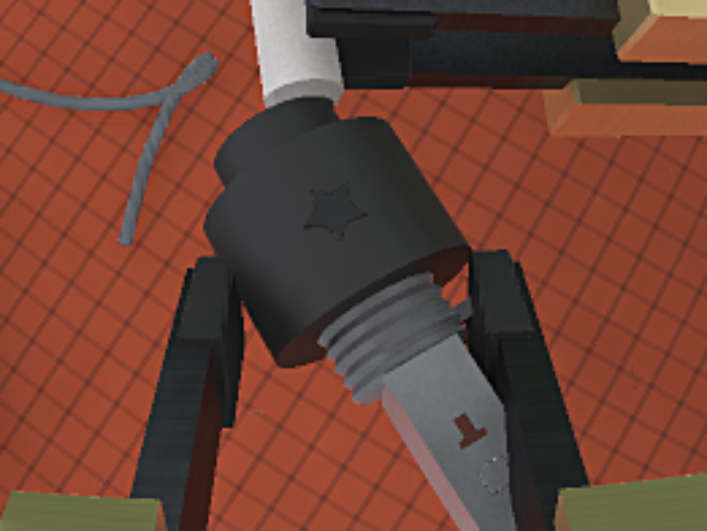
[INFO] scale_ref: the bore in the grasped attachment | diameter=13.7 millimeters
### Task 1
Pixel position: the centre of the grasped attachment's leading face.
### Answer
(273, 137)
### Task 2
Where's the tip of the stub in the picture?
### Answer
(306, 108)
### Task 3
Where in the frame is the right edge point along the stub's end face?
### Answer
(334, 104)
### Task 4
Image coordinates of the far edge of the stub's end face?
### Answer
(307, 119)
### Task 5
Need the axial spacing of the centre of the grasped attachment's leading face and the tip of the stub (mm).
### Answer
3.8 mm
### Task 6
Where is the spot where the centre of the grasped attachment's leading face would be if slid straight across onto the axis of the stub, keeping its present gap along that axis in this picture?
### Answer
(309, 129)
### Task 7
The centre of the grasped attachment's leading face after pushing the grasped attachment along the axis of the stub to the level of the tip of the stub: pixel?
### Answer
(269, 116)
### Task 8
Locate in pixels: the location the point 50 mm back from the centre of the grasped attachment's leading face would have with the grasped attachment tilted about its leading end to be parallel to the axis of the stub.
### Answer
(323, 447)
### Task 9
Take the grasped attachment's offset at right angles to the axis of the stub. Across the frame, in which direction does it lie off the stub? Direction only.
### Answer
left
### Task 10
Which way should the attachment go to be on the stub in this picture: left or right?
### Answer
right
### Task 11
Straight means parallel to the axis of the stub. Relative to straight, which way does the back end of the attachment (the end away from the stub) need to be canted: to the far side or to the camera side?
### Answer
Far side
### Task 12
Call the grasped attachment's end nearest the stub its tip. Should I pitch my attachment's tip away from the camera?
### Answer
No.
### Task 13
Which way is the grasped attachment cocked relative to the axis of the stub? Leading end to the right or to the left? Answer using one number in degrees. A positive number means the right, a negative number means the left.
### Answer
-20
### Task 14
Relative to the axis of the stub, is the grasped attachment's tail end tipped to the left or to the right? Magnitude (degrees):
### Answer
right, 20°
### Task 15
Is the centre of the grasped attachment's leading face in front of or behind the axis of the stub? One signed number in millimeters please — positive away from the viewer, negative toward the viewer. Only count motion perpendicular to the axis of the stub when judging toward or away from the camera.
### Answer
+0.9
